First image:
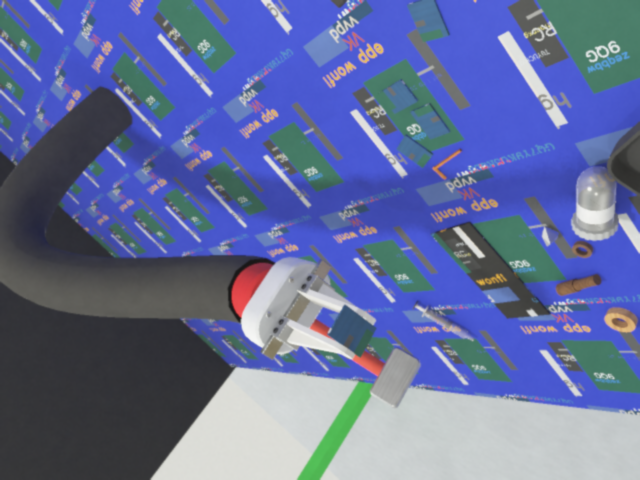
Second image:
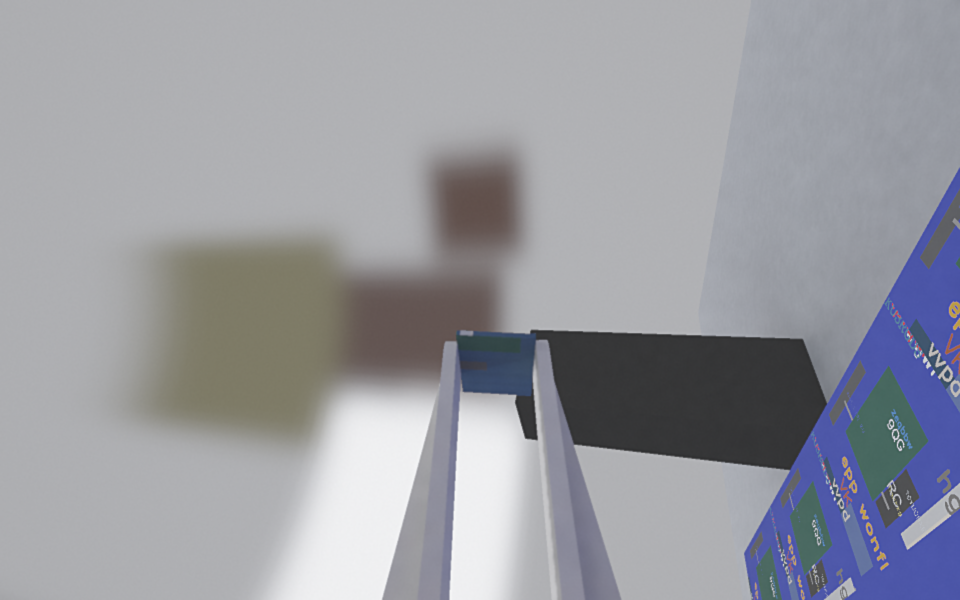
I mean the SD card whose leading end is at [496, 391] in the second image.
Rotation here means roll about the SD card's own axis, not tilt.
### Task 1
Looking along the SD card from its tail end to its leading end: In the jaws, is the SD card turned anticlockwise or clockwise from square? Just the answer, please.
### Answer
Clockwise
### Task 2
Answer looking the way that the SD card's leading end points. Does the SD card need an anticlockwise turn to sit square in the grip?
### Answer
Yes
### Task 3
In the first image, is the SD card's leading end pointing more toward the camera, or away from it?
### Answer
Toward
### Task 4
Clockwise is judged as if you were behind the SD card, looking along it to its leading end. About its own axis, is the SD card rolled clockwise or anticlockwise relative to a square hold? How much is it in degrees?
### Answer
Clockwise, 4°
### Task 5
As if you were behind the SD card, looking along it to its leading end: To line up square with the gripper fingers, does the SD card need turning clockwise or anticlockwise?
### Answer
Anticlockwise
